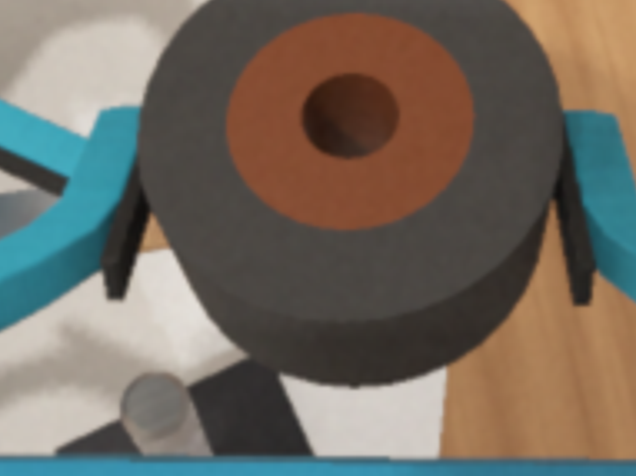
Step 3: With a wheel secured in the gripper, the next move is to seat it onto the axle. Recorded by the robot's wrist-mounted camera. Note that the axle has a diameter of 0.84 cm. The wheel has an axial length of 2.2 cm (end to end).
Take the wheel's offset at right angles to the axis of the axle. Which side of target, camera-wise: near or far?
Far.
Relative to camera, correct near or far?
Near
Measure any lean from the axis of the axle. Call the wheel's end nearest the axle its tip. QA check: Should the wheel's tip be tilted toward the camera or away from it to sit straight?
The tip should be tilted 4.1° away from the camera.
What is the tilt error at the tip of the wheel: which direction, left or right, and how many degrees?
Right, 5.0°
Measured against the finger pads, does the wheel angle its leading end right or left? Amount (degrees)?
1.8° right
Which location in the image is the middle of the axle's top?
(153, 403)
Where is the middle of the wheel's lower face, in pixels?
(361, 206)
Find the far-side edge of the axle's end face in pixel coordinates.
(151, 377)
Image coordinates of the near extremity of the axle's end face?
(155, 430)
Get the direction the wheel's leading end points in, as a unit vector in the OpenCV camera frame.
[0.02, 0.54, 0.84]
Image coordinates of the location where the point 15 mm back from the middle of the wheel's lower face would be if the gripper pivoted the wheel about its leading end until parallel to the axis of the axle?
(368, 153)
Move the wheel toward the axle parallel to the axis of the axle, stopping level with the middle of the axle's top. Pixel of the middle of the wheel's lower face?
(354, 262)
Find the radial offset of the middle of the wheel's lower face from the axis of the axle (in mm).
30.3
